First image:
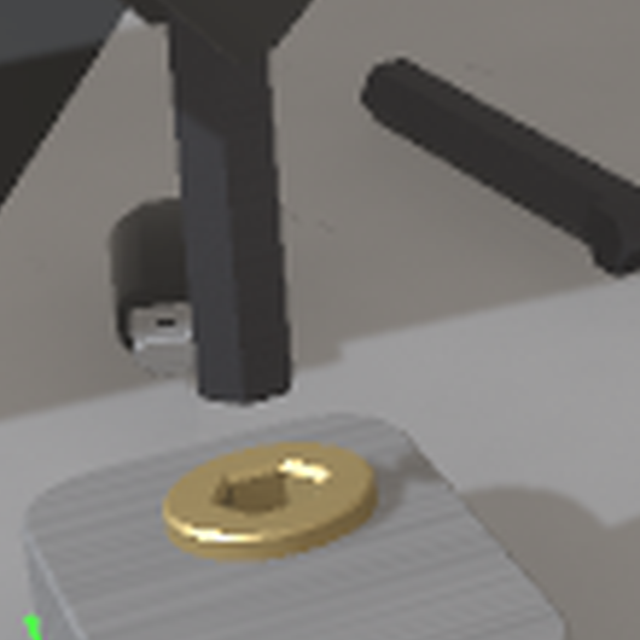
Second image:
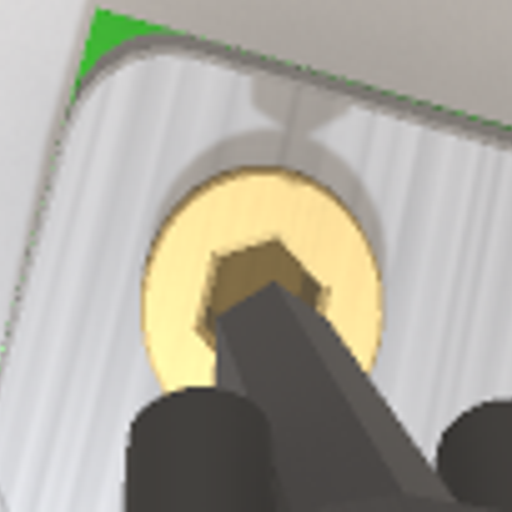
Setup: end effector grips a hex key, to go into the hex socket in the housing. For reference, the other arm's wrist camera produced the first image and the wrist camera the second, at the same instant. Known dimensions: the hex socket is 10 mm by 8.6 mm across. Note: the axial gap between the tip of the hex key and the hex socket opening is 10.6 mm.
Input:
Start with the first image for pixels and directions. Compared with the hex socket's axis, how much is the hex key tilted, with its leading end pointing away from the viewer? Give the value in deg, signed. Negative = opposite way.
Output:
0
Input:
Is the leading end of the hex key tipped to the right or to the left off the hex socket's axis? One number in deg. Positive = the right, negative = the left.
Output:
-3
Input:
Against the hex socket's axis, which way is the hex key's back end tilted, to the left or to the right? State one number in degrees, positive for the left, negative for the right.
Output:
-3
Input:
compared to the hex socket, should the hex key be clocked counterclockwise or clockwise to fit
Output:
clockwise
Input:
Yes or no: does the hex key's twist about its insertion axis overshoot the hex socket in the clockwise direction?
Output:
No
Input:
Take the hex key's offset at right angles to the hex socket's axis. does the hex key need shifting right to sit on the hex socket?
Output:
yes
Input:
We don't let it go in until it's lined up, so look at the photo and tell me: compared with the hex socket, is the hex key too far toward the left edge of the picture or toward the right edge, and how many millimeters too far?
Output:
Toward the left edge, 0.8 mm
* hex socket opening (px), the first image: [269, 487]
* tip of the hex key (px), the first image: [246, 388]
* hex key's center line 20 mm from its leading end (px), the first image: [230, 187]
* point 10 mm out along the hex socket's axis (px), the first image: [255, 391]
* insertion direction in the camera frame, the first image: [0.03, 0.93, 0.36]
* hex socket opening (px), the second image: [263, 307]
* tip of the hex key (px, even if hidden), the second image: [270, 354]
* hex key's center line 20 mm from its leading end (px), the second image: [304, 423]
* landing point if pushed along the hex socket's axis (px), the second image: [259, 317]
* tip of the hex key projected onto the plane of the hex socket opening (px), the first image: [261, 488]
